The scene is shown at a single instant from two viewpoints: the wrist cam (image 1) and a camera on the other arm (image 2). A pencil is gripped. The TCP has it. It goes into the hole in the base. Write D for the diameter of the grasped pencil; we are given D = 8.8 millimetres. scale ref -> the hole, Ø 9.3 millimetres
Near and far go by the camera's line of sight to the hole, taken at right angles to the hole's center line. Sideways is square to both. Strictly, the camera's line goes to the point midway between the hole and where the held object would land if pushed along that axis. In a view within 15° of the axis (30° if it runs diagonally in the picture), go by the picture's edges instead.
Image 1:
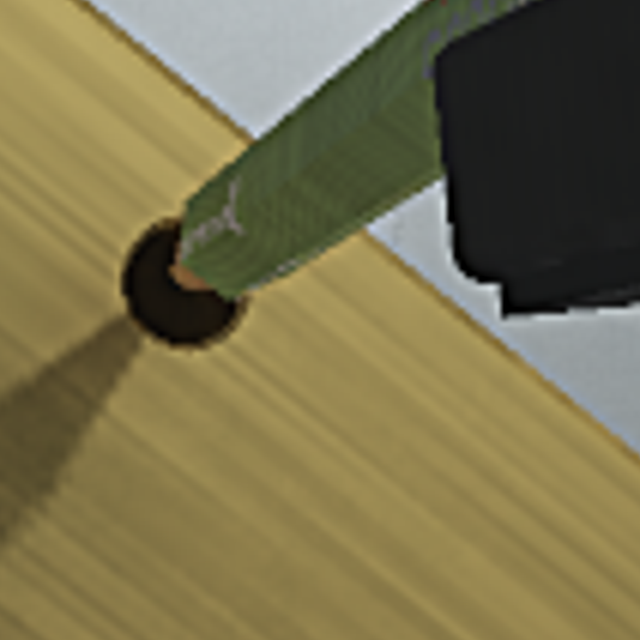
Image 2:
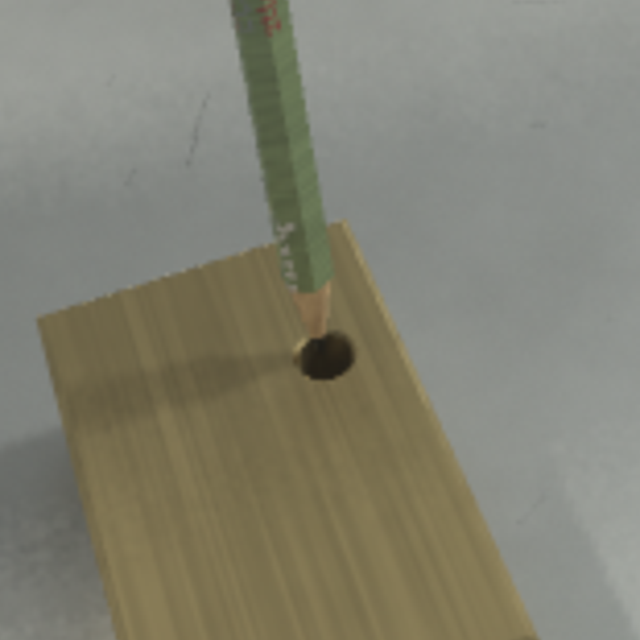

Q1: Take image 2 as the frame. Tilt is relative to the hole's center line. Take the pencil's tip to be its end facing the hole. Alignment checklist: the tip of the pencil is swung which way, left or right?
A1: right
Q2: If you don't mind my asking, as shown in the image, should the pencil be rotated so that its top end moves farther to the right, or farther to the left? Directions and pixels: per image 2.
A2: Its top end should move 2° farther to the right.
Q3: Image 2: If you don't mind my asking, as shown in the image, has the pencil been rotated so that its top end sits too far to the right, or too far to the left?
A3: Its top end sits 2° too far to the left.
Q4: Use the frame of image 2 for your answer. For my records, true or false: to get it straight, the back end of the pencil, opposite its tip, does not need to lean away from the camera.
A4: True
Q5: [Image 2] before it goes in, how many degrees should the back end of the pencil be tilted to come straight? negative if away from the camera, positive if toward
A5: +5°
